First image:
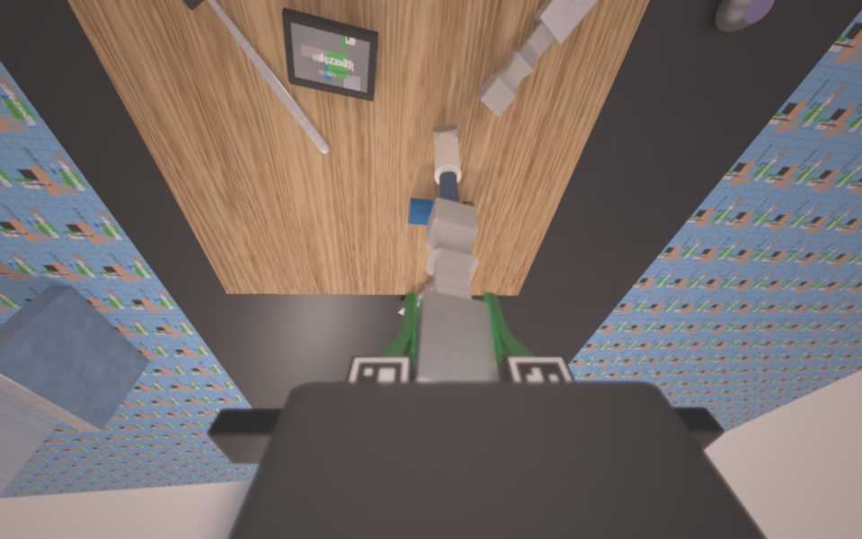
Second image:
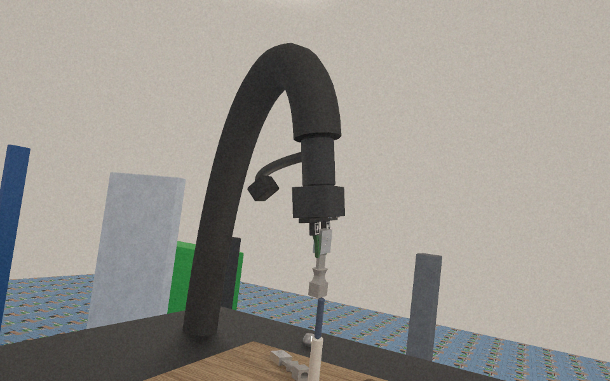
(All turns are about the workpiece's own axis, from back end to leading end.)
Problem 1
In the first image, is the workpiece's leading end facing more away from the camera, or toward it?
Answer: Away

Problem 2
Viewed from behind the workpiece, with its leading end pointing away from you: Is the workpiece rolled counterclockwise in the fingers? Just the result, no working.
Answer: No

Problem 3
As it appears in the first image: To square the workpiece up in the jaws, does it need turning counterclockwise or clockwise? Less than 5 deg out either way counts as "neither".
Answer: Counterclockwise

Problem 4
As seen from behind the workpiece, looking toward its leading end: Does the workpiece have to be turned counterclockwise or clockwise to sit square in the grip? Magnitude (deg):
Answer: Counterclockwise, 14 deg
